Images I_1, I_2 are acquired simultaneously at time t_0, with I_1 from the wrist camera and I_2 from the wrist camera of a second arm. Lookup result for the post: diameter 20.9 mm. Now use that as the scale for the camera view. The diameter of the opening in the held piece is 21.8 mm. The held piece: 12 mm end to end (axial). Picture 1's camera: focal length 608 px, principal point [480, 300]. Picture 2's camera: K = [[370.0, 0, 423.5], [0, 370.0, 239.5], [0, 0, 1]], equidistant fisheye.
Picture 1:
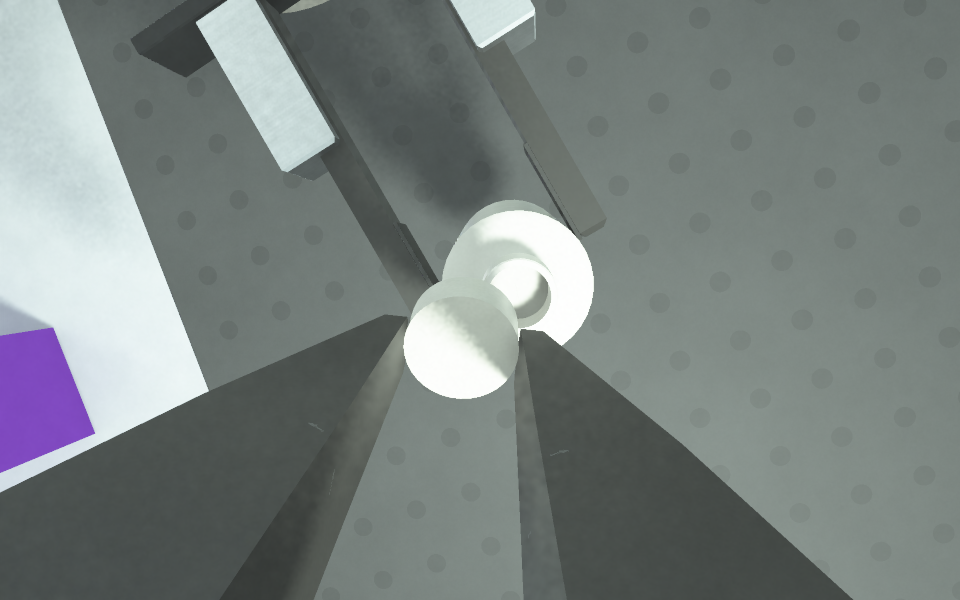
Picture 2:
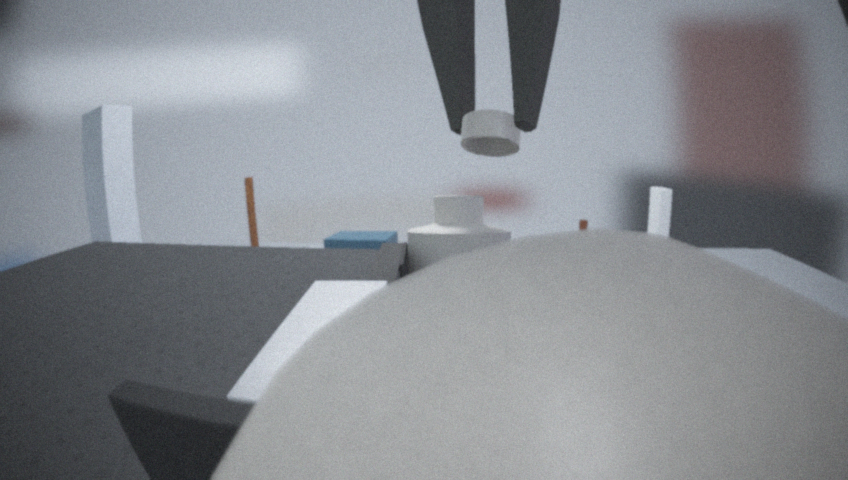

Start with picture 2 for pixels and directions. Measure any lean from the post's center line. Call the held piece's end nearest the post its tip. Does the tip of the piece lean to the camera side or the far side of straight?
It leans to the camera side, by 10.2°.
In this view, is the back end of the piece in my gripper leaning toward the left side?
No
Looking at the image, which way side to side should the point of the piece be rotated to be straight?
Right
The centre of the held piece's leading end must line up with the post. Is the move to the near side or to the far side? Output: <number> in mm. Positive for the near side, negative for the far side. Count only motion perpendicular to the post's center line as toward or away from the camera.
-2.7
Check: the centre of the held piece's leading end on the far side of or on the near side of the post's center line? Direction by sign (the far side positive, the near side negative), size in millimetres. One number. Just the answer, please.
-2.7
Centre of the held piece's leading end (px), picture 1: [464, 326]
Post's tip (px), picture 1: [519, 297]
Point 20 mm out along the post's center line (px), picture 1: [522, 314]
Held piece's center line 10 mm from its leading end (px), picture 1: [461, 346]
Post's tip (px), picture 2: [458, 196]
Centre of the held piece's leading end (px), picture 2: [490, 147]
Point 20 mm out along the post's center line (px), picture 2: [458, 149]
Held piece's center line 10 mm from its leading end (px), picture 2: [491, 125]
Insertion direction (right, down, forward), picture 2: [0.01, 1.00, 0.08]
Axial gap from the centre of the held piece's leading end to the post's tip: 20.5 mm
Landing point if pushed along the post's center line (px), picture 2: [490, 195]
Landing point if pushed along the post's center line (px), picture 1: [468, 307]
